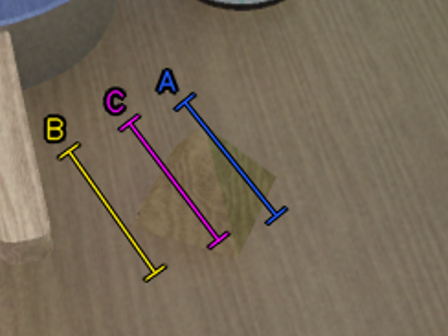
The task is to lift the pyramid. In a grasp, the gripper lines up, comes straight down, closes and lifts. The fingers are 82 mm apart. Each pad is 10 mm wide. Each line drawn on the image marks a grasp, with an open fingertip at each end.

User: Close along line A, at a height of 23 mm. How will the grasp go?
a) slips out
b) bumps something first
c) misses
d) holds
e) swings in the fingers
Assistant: a
